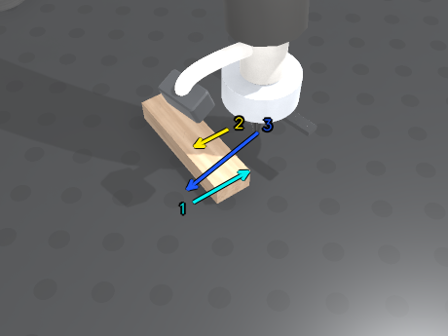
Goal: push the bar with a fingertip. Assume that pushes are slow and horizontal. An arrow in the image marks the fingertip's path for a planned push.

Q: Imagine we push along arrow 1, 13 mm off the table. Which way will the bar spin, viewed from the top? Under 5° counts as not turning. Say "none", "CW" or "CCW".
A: CCW
